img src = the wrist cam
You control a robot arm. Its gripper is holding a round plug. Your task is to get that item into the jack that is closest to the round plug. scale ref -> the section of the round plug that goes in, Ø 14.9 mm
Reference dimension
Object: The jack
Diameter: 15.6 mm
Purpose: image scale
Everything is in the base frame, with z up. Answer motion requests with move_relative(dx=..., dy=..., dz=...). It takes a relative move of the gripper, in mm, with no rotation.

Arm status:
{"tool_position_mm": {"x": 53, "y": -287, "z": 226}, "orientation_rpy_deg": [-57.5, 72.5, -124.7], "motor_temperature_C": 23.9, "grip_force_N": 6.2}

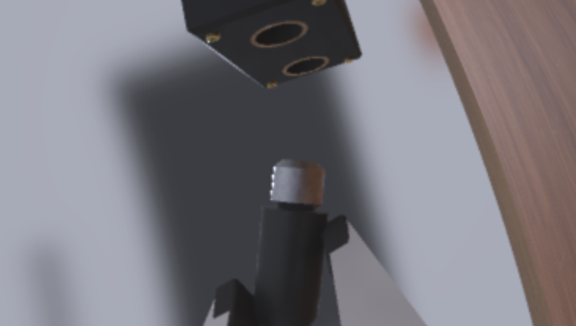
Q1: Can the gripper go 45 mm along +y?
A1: move_relative(dx=0, dy=45, dz=0)
